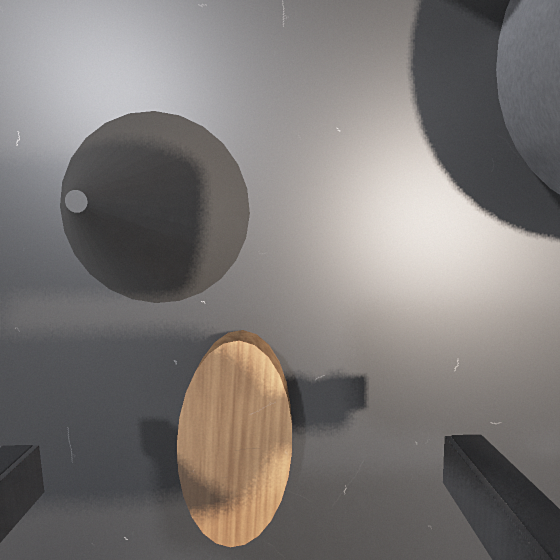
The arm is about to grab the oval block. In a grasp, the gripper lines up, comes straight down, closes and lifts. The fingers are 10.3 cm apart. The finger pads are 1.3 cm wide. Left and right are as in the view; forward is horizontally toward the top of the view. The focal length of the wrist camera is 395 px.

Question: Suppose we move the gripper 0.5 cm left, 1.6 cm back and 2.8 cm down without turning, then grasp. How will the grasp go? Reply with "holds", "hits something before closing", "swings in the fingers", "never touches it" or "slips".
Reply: never touches it

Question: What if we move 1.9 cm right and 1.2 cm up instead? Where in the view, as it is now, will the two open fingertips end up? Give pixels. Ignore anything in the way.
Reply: (97, 499) and (547, 488)

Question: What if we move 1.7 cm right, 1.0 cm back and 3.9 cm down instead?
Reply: (156, 426) and (443, 419)
